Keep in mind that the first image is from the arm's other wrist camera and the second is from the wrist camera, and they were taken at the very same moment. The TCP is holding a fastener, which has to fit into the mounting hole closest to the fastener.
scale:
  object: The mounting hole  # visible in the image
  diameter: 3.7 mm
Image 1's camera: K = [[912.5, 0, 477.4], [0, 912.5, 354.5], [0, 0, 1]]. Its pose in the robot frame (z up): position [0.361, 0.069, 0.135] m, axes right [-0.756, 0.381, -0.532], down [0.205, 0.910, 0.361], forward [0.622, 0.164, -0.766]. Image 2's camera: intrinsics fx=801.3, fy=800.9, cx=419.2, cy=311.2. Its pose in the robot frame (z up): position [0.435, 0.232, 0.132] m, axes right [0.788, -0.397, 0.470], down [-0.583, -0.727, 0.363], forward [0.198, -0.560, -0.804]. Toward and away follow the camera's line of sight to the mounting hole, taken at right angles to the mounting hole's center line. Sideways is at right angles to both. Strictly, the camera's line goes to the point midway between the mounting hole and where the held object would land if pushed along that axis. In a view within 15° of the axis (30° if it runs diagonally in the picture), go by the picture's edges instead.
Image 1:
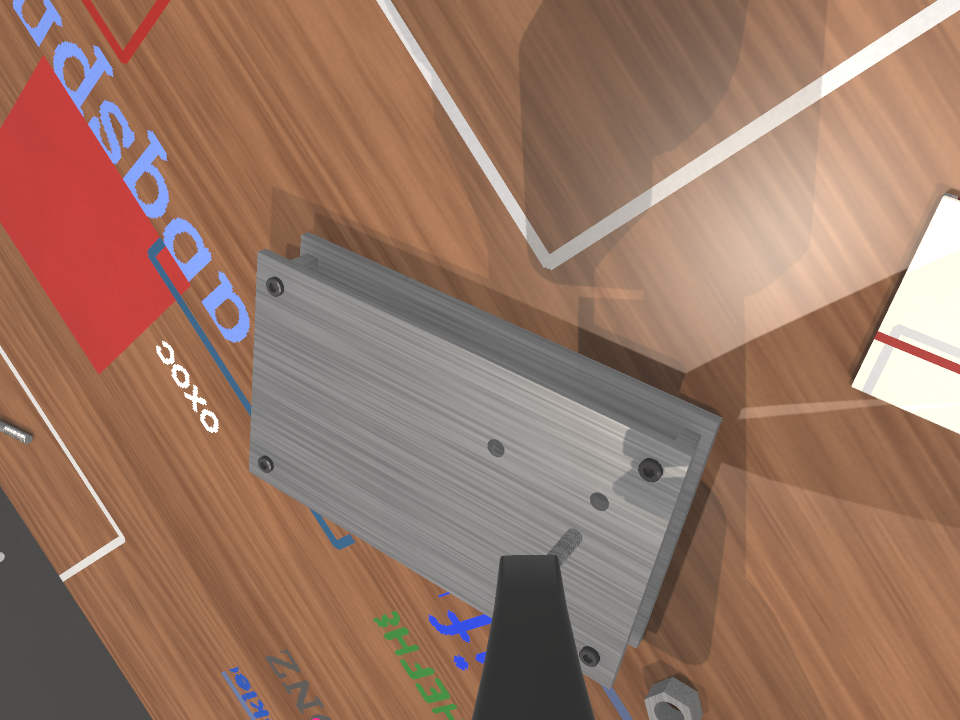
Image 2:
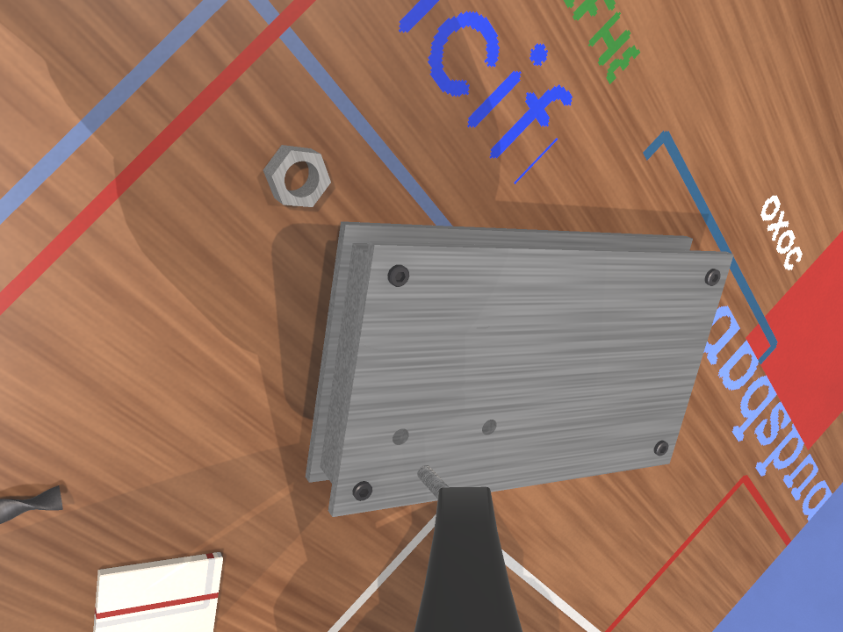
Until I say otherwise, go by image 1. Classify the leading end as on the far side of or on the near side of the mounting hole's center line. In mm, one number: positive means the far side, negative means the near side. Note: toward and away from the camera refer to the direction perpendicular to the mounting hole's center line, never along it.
-1.0
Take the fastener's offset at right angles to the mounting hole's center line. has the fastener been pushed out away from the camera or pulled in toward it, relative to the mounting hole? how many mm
pulled in toward the camera, 1.0 mm
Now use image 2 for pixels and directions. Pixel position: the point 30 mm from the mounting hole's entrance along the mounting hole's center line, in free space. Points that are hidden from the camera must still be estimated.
(480, 523)
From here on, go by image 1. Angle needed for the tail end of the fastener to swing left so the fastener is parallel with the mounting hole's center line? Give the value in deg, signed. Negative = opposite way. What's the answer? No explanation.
+1
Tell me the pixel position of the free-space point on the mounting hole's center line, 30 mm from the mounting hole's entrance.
(512, 599)
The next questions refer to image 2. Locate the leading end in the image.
(423, 471)
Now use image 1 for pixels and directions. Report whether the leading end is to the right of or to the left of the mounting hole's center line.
Right
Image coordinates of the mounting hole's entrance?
(599, 501)
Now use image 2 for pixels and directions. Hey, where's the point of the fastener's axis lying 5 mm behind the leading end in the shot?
(436, 485)
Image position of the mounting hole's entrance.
(400, 436)
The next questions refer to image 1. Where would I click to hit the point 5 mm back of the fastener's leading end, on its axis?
(560, 552)
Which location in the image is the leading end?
(574, 535)
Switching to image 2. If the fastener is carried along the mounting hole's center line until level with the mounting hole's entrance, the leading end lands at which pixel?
(395, 440)
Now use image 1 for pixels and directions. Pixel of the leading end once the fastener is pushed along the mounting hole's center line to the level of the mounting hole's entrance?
(605, 500)
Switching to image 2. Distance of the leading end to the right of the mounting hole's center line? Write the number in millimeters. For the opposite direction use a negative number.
-1.2
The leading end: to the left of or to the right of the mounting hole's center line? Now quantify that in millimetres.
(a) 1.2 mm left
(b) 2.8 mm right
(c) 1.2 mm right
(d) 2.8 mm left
a
